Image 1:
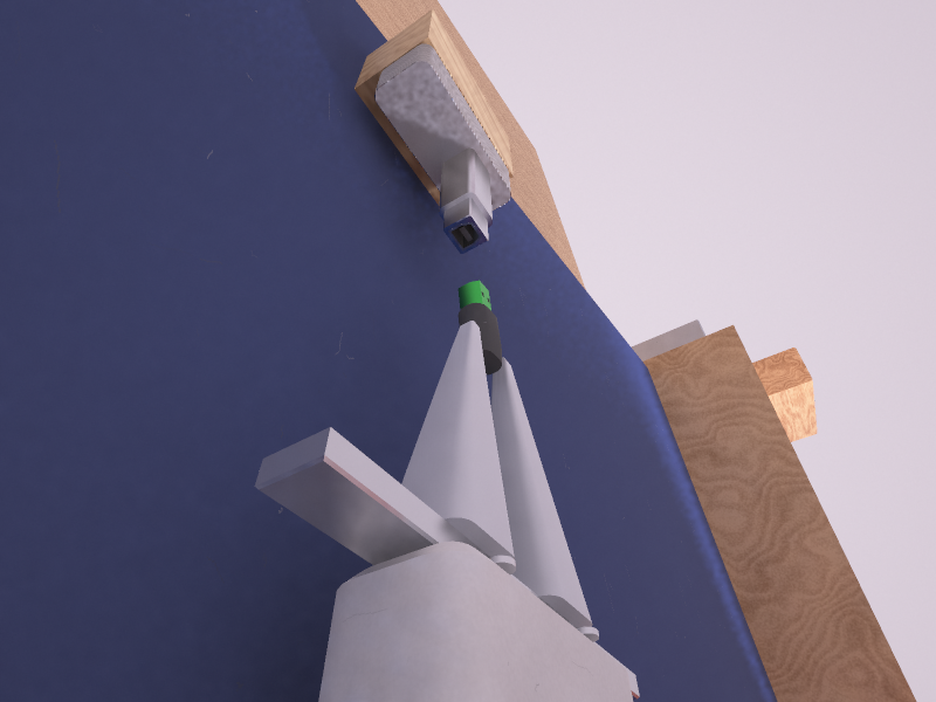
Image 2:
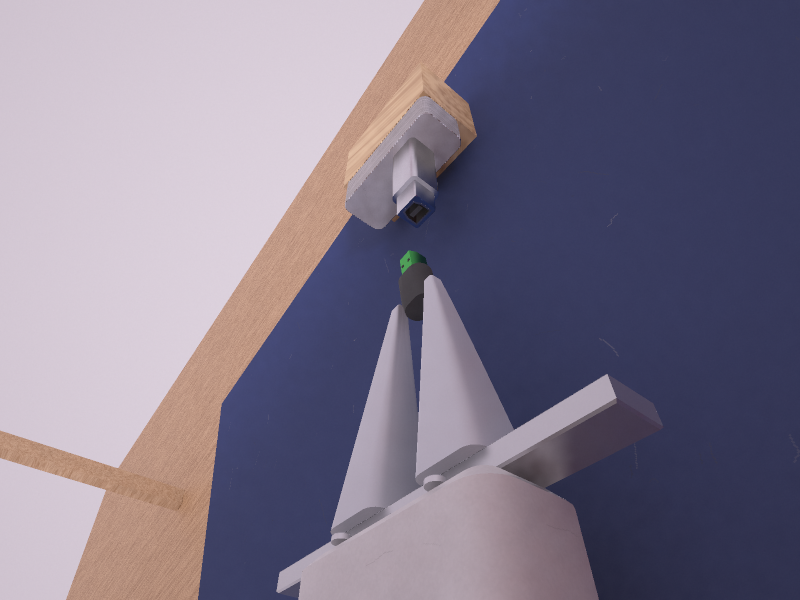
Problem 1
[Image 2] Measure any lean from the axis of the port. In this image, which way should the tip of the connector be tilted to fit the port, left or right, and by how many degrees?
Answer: Right, 5 degrees

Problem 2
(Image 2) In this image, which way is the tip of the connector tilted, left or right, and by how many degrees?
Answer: Left, 5 degrees

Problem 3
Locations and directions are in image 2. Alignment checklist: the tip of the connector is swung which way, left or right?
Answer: left

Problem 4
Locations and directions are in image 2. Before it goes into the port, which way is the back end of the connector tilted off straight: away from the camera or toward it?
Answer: The back end is tilted 6° toward the camera.

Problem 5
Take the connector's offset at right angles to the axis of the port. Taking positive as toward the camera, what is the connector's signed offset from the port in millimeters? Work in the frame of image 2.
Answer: +2.0 mm

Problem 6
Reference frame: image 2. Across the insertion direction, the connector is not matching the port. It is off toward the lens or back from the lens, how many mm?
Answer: Toward the lens, 2.0 mm.

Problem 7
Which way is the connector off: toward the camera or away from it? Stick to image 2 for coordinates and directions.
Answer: Toward the camera, 2.0 mm.

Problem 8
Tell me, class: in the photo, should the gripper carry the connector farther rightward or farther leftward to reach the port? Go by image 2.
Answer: It should carry it farther rightward.

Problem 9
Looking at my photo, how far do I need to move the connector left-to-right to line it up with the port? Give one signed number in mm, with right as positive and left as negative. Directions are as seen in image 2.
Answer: +2.6 mm
